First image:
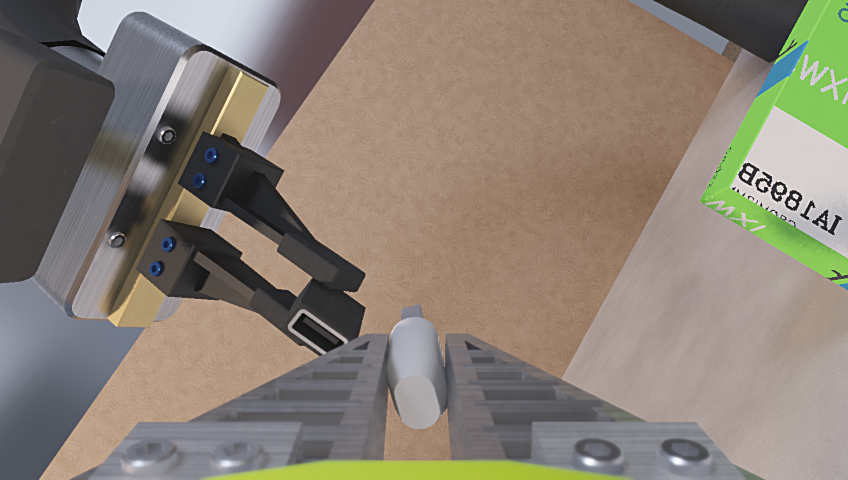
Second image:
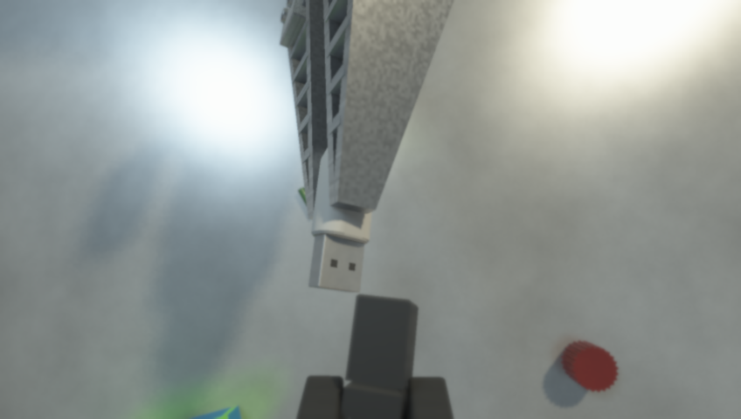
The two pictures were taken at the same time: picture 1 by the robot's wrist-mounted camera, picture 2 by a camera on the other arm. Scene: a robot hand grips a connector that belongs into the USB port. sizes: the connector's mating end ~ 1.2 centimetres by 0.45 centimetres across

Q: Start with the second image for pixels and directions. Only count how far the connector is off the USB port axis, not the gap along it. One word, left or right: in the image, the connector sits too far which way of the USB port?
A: left

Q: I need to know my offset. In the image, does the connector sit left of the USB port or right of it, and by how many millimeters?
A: Left of it, 11.5 mm

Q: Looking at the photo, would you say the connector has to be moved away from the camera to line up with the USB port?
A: No

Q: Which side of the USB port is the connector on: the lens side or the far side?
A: the far side

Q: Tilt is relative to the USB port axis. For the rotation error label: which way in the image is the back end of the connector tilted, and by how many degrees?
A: Left, 2°

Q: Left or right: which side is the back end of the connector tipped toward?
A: Left

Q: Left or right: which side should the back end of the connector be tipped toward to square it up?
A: Right
